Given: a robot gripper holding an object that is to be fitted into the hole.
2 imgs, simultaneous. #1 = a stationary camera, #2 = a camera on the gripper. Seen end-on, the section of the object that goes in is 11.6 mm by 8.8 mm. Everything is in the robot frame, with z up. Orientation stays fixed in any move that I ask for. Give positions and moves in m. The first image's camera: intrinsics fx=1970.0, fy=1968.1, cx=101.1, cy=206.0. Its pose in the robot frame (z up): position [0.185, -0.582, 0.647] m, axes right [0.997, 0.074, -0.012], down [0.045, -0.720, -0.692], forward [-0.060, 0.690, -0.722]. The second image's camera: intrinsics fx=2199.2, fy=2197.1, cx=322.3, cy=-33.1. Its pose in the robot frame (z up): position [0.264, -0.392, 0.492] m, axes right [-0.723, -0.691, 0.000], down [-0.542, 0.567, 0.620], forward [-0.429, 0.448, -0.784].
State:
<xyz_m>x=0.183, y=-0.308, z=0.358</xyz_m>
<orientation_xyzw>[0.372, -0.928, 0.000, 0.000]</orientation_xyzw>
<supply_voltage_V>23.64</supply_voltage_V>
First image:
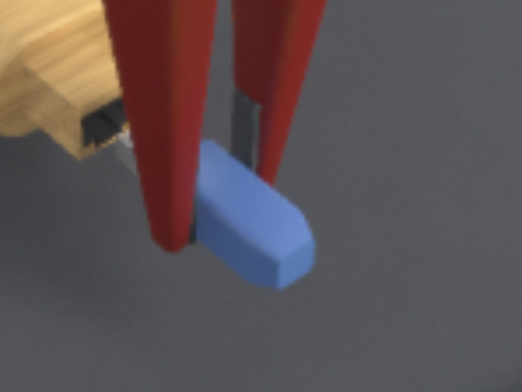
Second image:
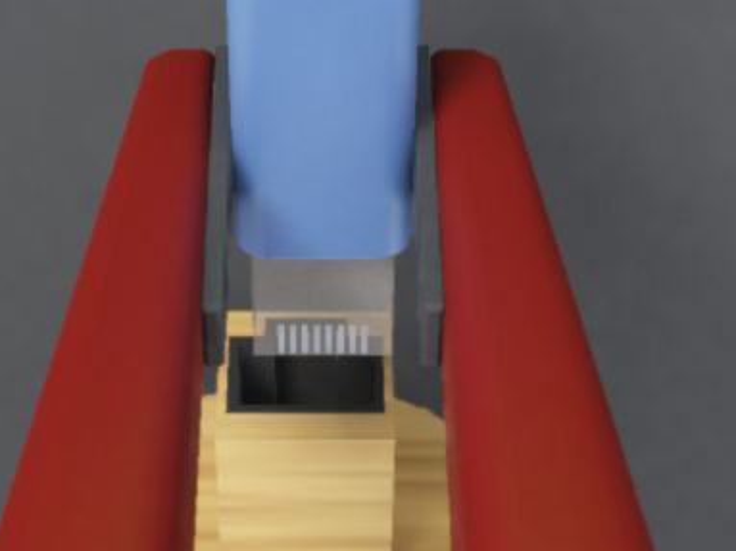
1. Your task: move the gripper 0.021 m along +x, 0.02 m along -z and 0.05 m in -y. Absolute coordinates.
x=0.204, y=-0.358, z=0.338
